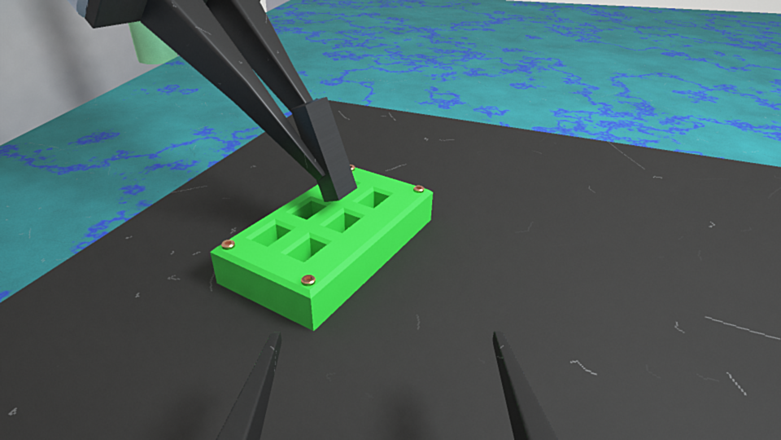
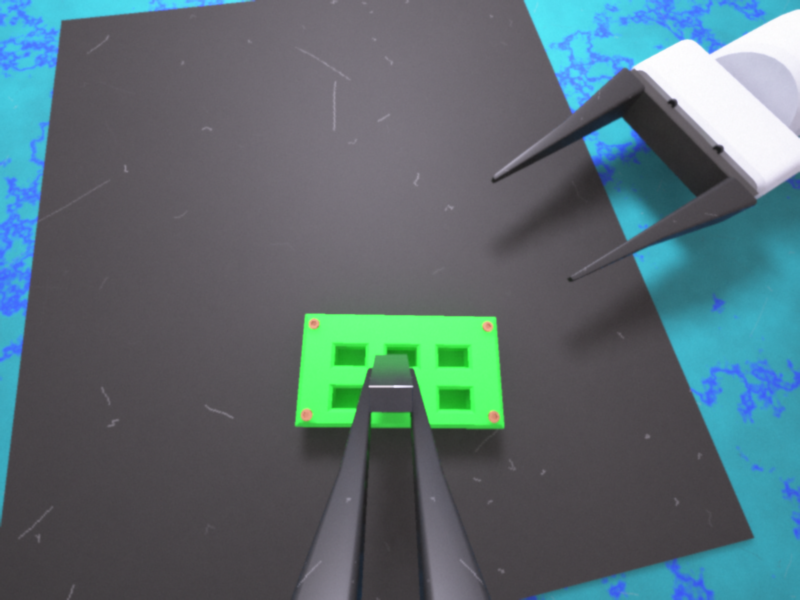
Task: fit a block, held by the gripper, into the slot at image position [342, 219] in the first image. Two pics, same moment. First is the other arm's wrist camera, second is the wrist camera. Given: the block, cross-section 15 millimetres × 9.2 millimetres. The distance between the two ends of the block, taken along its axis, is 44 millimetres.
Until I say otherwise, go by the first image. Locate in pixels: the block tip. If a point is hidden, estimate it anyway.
x=341, y=195
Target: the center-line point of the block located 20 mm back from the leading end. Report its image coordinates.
x=327, y=154
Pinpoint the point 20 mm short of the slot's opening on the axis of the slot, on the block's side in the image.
x=341, y=181
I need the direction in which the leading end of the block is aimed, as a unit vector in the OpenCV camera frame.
[0.28, 0.89, 0.35]
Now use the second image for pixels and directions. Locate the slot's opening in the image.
x=402, y=356
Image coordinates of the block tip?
x=390, y=363
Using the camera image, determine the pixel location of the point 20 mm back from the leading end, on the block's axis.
x=390, y=377
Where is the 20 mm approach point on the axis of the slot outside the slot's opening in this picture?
x=403, y=351
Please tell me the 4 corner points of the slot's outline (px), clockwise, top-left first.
x=386, y=346, x=417, y=346, x=417, y=366, x=386, y=366
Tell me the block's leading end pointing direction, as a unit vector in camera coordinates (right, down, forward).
[-0.02, -0.08, 1.00]
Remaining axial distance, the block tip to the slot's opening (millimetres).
9.2 mm
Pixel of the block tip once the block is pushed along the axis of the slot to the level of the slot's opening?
x=390, y=365
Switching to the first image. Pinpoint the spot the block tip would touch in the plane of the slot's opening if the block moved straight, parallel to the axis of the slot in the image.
x=341, y=211
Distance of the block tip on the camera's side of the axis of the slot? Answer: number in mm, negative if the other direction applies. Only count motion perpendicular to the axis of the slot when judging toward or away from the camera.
-7.3
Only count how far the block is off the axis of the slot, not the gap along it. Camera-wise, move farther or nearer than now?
Nearer
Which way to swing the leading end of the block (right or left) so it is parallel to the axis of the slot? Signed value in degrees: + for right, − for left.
-17
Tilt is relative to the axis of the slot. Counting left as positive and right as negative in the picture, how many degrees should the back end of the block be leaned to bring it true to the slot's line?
-17°
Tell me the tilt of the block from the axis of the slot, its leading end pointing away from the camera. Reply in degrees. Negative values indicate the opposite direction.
-14
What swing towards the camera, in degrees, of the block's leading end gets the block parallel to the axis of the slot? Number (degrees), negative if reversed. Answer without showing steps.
-14
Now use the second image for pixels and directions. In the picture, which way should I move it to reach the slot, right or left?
right
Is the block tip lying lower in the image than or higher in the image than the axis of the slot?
lower
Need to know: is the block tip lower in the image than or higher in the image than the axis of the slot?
lower
